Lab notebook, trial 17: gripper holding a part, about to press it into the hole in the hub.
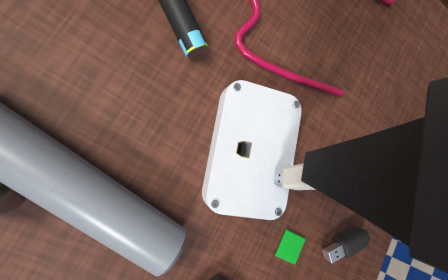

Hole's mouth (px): x=243, y=149
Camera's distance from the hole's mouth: 13.4 cm
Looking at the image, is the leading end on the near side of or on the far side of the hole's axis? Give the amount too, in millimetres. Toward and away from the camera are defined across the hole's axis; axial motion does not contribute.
23.9 mm to the far side
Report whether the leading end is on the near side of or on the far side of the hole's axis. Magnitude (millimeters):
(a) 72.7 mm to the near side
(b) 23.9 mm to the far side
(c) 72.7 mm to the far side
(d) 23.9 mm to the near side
b
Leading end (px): x=279, y=179
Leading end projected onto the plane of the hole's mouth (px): x=276, y=179
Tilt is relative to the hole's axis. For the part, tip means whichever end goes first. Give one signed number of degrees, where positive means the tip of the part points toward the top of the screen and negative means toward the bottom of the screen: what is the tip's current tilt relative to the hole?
-11
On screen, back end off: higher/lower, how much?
Higher, 11°
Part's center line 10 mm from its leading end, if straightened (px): x=289, y=182
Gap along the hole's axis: 3.9 mm
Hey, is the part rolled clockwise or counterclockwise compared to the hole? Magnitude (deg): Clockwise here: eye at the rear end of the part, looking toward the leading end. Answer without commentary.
0 degrees
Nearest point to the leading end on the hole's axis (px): x=246, y=149
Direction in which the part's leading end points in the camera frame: [-0.30, 0.22, 0.93]
